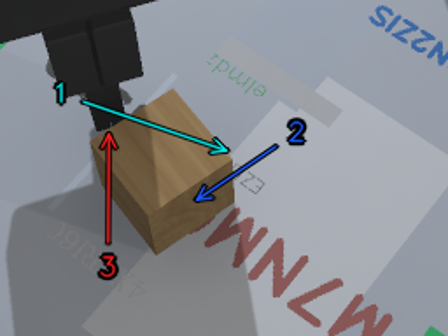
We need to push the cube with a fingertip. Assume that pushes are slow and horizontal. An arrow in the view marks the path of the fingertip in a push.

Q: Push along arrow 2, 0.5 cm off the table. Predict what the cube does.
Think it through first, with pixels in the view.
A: The push goes from [276, 146] to [196, 199].
In the view, it goes mostly left.
The center of mass is at [164, 172]. Projected to the push's height, it's at [167, 188].
The push's line passes below the center of mass.
Pushing left, below the center of mass, turns it clockwise.
Answer: It slides, and turns clockwise by about 20° (seen from above).
